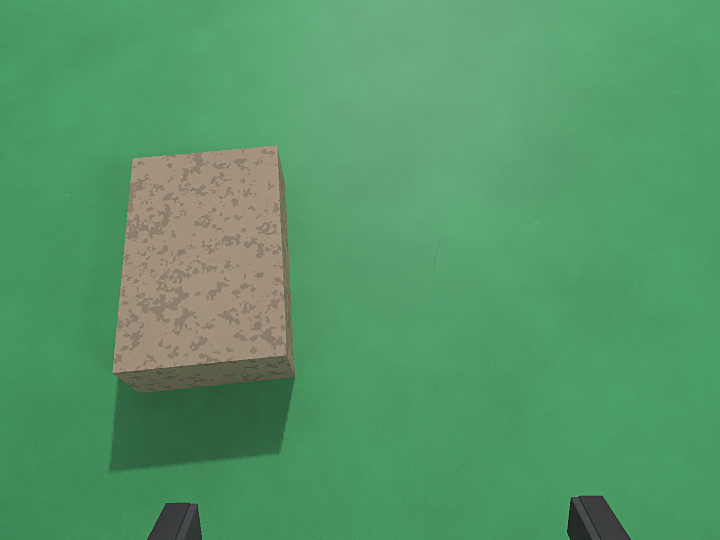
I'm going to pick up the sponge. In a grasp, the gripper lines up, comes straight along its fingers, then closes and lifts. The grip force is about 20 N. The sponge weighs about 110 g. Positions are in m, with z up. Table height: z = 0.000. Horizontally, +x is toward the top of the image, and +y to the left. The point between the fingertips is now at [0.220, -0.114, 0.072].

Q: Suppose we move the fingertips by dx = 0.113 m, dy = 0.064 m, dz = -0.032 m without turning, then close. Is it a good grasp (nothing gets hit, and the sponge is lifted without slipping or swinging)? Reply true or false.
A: false

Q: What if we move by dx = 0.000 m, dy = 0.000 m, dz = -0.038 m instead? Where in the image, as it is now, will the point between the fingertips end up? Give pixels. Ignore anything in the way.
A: [381, 527]

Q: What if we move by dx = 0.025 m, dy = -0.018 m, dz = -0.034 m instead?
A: [439, 434]

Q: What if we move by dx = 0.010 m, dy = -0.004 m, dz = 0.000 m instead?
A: [399, 473]

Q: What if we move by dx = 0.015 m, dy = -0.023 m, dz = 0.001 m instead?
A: [480, 447]
